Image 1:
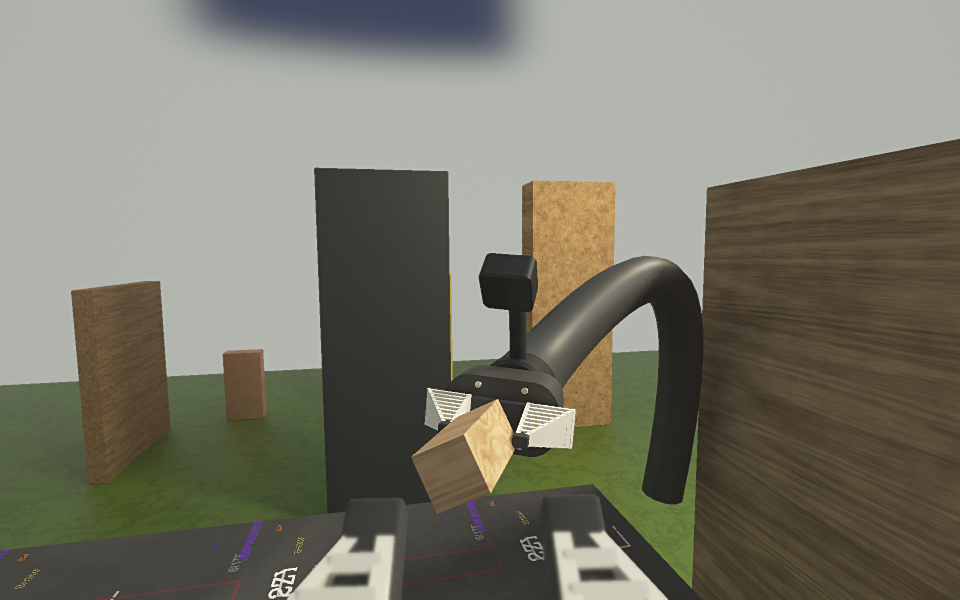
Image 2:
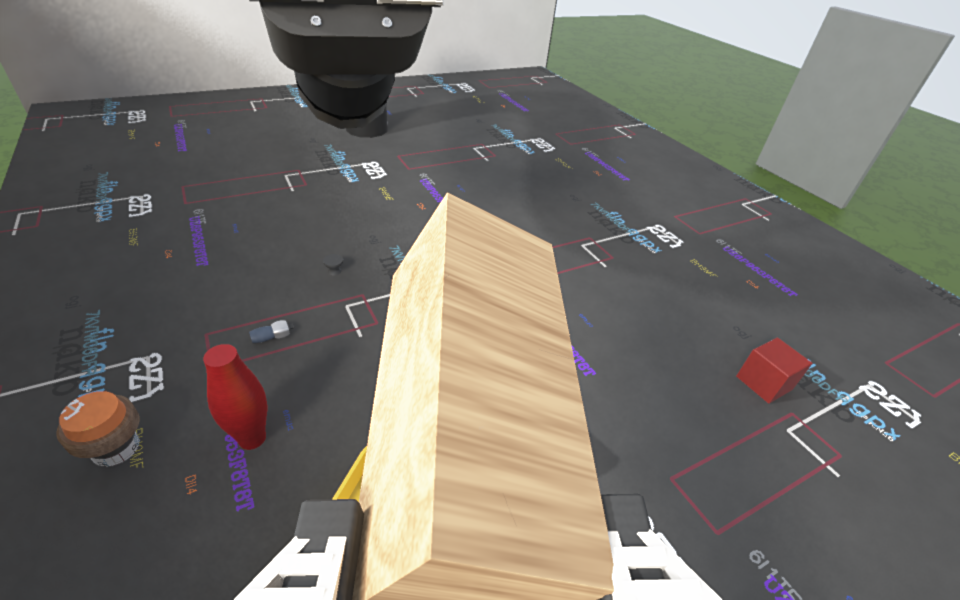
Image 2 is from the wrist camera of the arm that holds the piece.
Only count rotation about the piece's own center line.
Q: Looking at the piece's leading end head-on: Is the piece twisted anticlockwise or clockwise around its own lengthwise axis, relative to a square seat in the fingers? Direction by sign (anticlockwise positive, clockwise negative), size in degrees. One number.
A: +31
